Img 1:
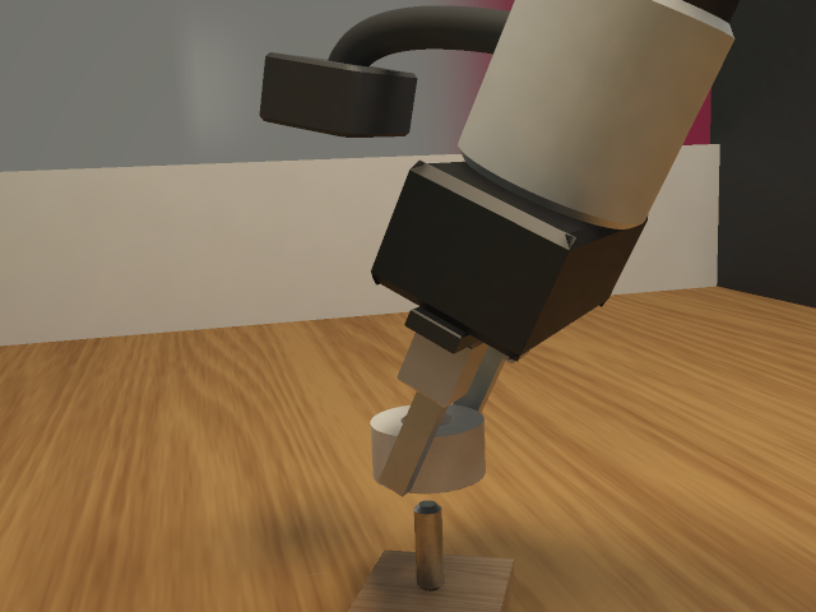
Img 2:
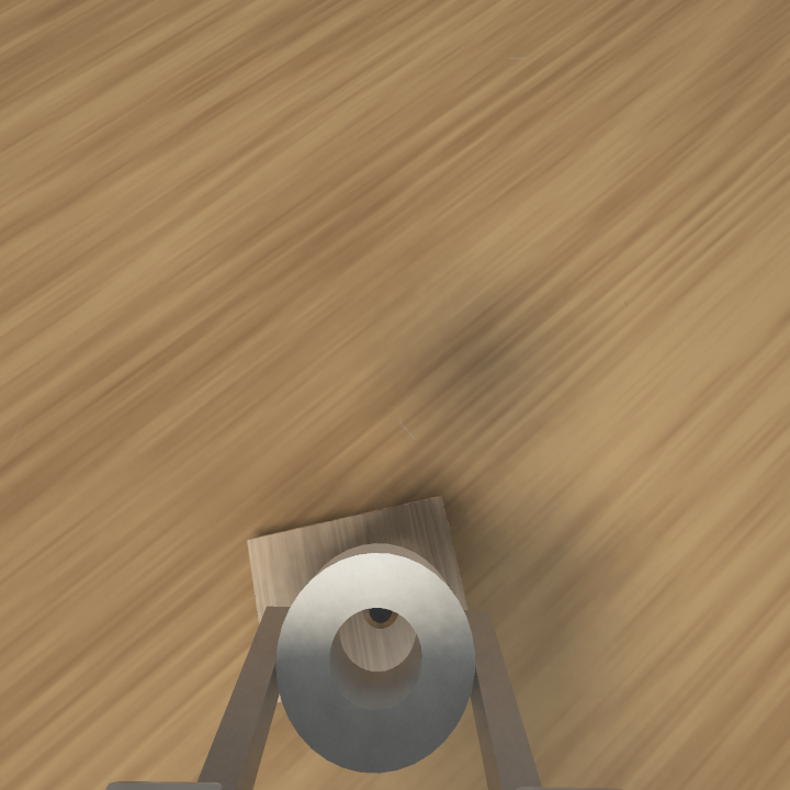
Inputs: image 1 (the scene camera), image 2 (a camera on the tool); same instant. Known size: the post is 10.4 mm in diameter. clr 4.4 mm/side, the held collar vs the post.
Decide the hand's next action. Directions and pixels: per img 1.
It's lined up and straight, so push it straight on.
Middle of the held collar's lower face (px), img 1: (429,472)
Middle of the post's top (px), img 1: (427,503)
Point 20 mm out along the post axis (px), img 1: (425,451)
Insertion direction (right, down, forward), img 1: [0.04, 0.98, 0.17]
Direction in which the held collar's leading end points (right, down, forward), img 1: [0.04, 0.99, 0.17]
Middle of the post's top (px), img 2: (380,610)
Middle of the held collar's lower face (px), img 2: (377,629)
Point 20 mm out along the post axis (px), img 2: (379,632)
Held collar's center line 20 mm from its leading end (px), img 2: (375,657)
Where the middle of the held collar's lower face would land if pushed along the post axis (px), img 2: (378,616)
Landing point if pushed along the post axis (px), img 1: (430,504)
